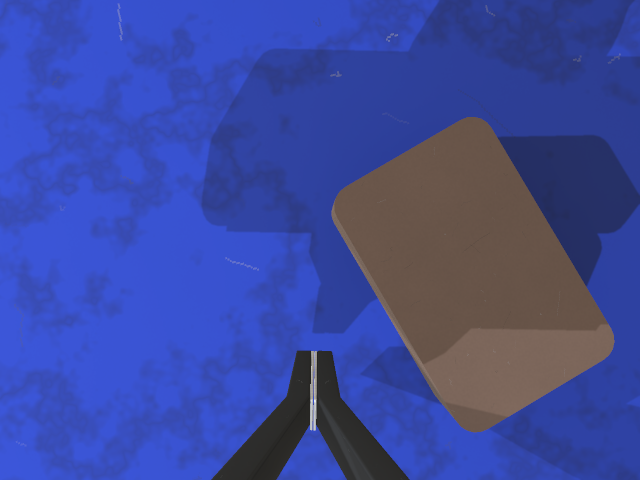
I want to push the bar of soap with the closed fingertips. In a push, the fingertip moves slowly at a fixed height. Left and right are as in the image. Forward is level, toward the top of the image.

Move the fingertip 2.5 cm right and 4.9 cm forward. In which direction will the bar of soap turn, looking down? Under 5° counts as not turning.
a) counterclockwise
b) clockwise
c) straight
b

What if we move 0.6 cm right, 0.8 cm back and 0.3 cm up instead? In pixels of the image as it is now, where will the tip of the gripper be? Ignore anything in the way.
(331, 393)
